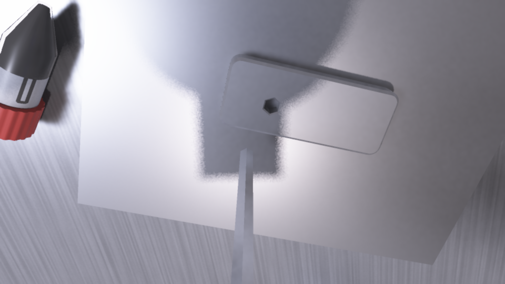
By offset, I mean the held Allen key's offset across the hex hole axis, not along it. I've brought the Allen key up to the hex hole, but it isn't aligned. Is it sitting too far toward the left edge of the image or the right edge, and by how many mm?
The left edge, 9 mm
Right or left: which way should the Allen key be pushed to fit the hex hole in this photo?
It should be pushed to the right.
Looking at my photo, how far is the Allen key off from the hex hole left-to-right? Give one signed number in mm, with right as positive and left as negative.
-9 mm
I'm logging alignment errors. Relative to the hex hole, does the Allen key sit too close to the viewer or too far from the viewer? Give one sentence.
It sits too far from the viewer.
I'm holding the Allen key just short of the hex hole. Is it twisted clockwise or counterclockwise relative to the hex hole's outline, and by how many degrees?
Counterclockwise, 13 degrees.
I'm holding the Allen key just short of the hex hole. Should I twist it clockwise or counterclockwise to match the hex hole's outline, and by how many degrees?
Clockwise, 13 degrees.
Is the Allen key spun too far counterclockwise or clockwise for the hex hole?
Counterclockwise
